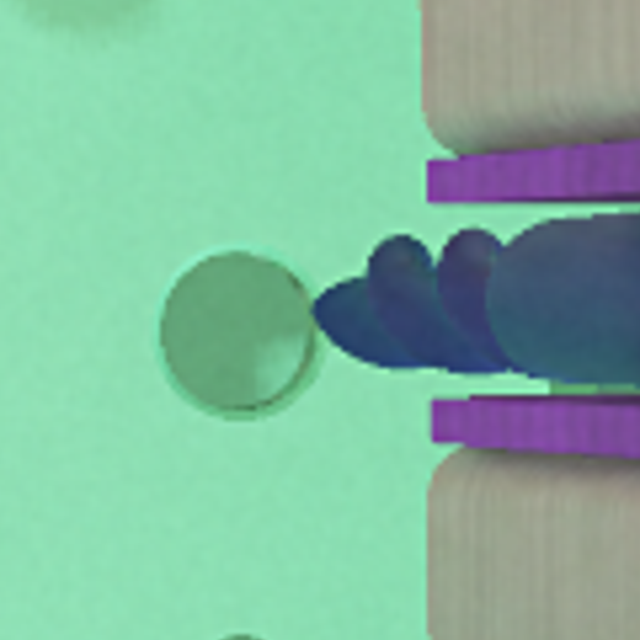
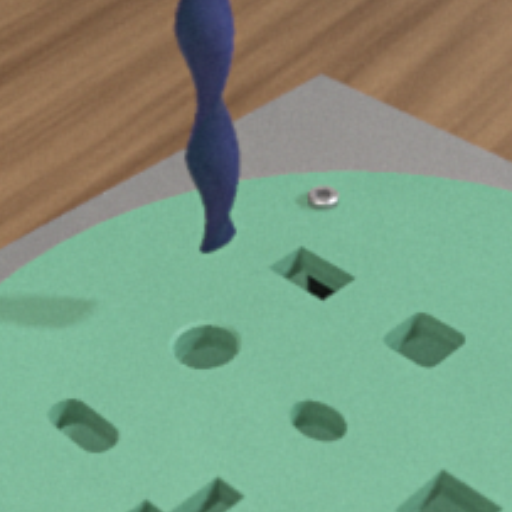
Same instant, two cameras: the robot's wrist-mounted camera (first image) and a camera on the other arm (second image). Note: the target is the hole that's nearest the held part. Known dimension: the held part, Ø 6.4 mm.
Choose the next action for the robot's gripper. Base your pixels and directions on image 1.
Move the held part 4.7 mm to the left and 1.5 mm toward the bottom of the picture. Then slide it straight in.
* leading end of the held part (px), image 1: (374, 302)
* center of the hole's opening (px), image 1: (240, 331)
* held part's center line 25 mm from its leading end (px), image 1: (483, 301)
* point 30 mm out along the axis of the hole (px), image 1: (336, 334)
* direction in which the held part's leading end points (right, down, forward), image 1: [-0.14, 0.01, 0.99]
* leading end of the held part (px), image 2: (217, 240)
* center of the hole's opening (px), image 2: (205, 344)
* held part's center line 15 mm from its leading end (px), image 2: (211, 133)
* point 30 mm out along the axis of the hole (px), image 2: (186, 142)
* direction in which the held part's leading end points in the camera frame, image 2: [0.02, 0.73, 0.69]
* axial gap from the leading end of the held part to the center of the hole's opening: 13.3 mm
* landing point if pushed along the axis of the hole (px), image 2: (224, 321)
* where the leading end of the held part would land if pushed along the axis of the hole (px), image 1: (329, 303)
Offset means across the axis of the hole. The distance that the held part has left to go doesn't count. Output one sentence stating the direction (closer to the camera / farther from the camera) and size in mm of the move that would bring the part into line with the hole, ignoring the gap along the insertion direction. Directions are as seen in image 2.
Move it 4.1 mm closer to the camera.
